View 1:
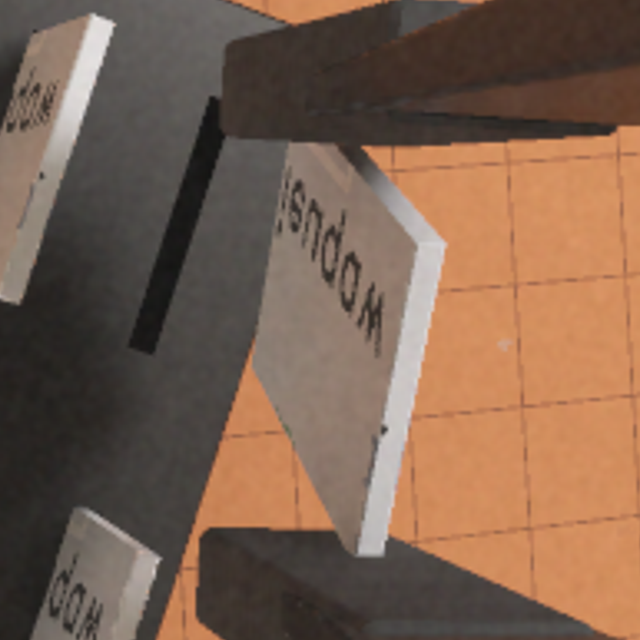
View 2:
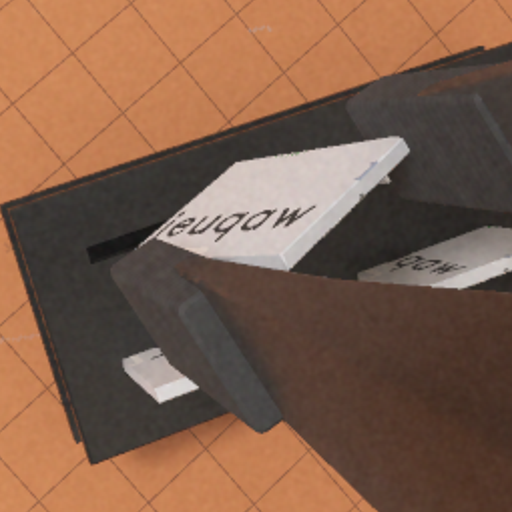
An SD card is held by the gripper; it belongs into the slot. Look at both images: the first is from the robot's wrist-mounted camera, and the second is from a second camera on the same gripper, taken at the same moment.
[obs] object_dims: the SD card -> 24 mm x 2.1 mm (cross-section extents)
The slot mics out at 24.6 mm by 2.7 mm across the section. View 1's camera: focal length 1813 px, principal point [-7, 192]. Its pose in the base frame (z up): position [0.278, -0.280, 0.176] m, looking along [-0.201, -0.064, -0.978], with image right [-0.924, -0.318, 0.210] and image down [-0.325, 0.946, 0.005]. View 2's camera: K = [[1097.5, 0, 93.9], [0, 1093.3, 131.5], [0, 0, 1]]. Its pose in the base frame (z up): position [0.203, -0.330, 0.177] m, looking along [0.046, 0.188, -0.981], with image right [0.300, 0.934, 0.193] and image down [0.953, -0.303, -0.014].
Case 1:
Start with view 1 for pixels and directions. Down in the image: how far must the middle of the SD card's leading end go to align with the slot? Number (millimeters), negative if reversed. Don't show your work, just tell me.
-0.3

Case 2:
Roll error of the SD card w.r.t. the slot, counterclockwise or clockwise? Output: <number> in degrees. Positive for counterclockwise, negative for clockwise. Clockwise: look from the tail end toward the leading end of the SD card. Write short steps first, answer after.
Across its leading end, its midline runs from [272, 234] to [296, 236]
Matched to the slot, that would run from [273, 231] to [295, 239]
So it's rolled about 16° counterclockwise
=> 16

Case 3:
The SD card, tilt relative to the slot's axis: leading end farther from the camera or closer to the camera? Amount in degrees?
5 degrees farther

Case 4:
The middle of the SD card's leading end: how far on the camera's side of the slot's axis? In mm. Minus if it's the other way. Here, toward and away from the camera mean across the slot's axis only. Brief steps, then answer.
View 1: leading end at [284, 235], slot at [181, 225]
View 2: leading end at [183, 216], slot at [164, 230]
Let g be the gap along the axis, d the offset away from view 1's camera, and s the offset downward in view 1
s ≈ 0.3 mm
In view 1 it looks 8.6 mm out along the axis: 0.31 g + 0.95 d = 8.6
In view 2 it looks 2.0 mm out along the axis: 0.27 g - 0.73 d + 0.63 s = 2.0
Solving: g = 16.6 mm, d = 3.6 mm
=> -3.6
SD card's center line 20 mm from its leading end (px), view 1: [349, 334]
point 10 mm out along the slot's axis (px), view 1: [217, 227]
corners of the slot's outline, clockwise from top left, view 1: [210, 95], [235, 104], [153, 355], [127, 347]
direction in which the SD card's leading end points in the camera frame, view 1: [-0.09, -0.34, 0.94]
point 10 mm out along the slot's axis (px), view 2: [182, 235]
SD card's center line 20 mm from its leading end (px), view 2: [280, 206]
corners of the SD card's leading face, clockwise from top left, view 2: [120, 261], [235, 162], [242, 174], [128, 274]
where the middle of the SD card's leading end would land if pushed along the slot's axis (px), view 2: [153, 209]
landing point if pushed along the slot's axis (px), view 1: [218, 230]

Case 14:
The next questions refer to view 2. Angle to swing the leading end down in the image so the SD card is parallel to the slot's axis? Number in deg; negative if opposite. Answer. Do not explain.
-7

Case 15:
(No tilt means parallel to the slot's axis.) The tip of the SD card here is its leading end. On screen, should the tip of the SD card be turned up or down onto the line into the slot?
up
